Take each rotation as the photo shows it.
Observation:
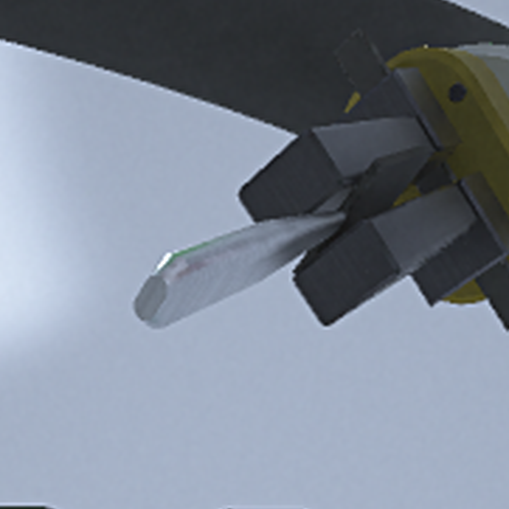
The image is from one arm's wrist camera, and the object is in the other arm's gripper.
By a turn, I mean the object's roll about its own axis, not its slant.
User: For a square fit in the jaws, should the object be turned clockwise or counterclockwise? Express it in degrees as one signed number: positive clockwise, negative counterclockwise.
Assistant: 14
